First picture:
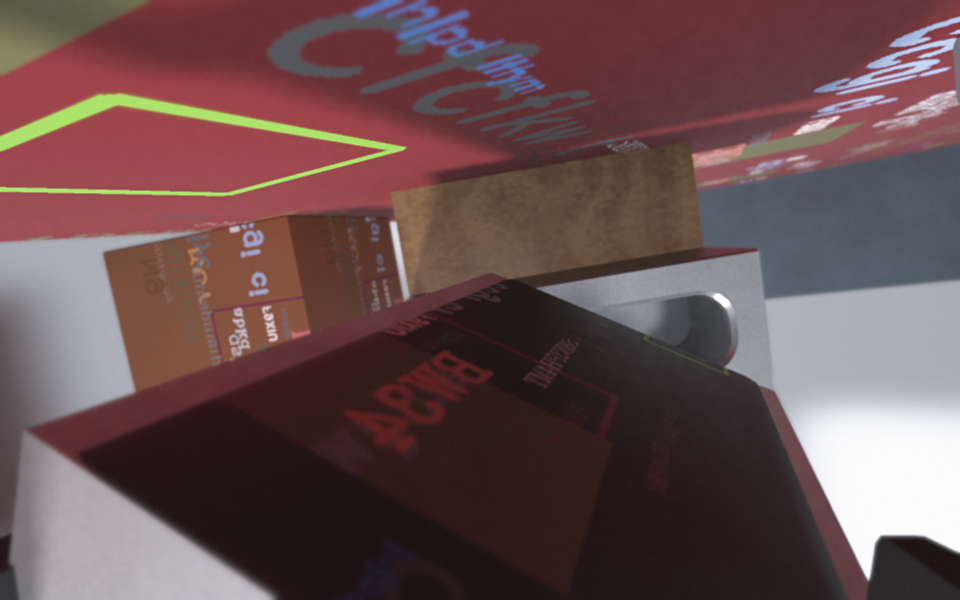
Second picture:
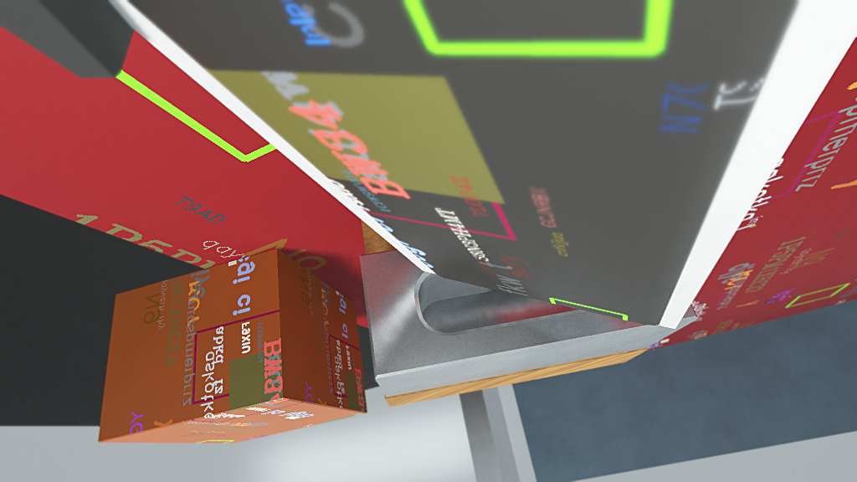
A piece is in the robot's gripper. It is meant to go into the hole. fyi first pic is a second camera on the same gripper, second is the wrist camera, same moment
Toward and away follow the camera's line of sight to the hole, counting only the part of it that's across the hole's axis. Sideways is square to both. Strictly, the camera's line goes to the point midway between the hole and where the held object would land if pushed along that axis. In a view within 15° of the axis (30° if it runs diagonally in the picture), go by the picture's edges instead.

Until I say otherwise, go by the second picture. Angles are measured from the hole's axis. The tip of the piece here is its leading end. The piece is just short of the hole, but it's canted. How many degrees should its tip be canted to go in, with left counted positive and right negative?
+15°

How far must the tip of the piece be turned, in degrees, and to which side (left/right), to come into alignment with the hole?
15 degrees, left

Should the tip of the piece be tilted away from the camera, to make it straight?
No

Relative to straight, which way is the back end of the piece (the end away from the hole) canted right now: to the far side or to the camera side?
Camera side

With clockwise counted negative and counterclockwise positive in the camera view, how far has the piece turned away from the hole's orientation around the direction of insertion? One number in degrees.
-30°
